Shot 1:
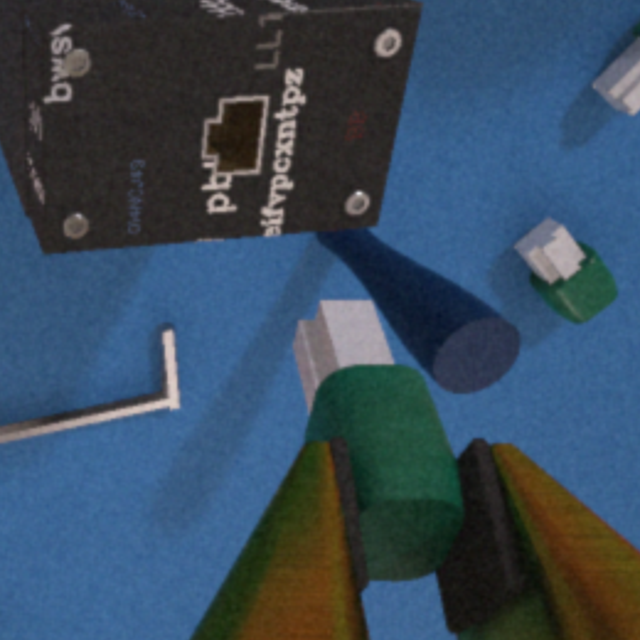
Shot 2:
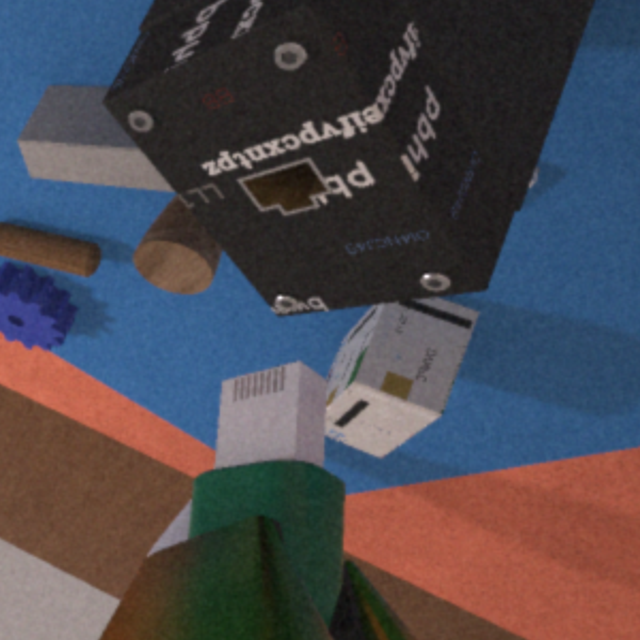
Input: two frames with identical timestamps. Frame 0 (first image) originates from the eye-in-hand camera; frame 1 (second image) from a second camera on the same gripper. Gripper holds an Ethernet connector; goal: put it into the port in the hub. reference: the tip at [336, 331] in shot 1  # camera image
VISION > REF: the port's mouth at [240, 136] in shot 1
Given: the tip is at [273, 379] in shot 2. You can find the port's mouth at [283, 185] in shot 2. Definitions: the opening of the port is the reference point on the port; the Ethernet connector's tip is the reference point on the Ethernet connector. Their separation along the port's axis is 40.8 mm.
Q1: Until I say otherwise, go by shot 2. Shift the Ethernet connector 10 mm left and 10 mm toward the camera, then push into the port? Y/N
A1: No. That move goes the wrong way. Swing the Ethernet connector's rear end 16° left, pivoting on its tip. Move the Ethernet connector 10 mm left and 10 mm away from the camera. Then push it straight in.
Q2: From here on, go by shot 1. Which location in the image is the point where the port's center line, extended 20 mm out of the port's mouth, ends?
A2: [287, 179]
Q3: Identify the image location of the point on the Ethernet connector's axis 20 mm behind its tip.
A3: [370, 443]
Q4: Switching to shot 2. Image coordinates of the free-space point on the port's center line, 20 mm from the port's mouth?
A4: [240, 279]
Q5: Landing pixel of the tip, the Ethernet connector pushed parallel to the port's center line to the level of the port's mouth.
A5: [367, 158]
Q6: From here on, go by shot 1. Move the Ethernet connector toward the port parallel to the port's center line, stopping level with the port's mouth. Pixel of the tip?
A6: [234, 215]
